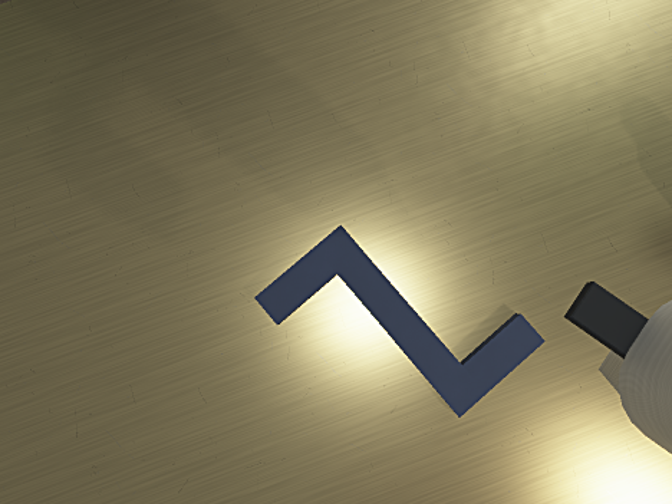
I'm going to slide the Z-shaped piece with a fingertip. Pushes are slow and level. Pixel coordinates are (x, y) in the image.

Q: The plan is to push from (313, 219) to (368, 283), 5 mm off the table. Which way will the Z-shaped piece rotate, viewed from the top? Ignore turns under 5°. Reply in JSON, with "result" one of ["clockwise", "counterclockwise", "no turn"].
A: {"result": "no turn"}
